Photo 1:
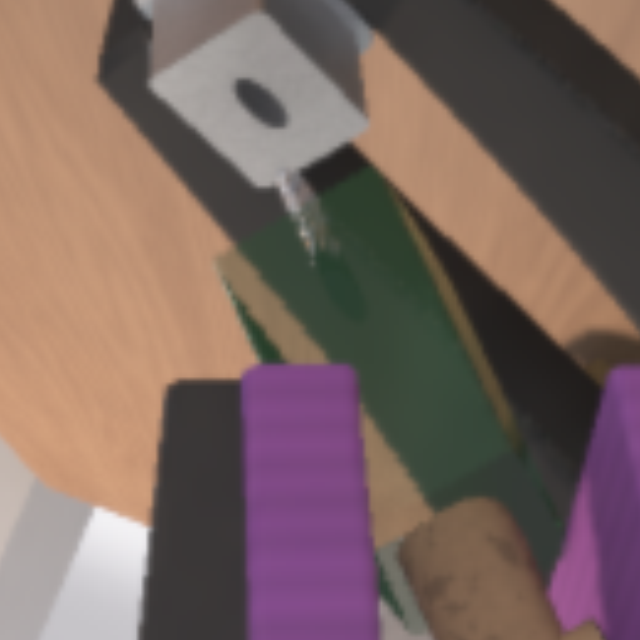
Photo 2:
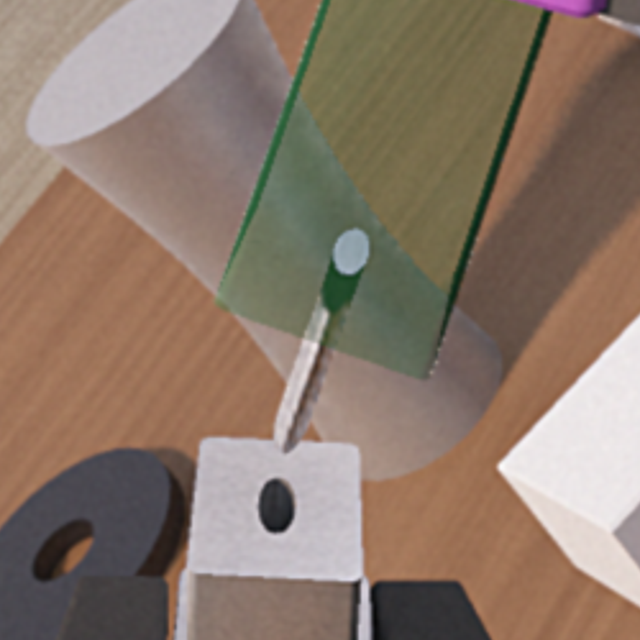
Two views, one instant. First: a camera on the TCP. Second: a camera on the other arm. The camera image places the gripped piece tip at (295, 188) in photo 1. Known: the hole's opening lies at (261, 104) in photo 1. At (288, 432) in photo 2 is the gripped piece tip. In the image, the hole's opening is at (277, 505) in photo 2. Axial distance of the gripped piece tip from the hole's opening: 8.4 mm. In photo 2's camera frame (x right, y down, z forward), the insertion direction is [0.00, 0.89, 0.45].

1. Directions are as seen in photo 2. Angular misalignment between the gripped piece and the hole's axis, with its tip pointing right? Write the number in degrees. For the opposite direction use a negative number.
-14.0
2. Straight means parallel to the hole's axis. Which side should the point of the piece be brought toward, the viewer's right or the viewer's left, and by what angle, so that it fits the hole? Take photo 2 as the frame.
The viewer's right, 14.0°
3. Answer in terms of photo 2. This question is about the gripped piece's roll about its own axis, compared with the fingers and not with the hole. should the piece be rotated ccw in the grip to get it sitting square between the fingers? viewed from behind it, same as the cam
no
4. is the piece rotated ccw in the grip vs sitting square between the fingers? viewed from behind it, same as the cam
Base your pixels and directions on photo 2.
yes
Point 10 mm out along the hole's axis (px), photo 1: (265, 182)
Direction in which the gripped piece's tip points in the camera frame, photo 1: [-0.23, -0.75, 0.62]
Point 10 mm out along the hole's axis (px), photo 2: (281, 386)
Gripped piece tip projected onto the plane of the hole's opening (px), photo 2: (284, 533)
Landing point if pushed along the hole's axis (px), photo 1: (290, 123)
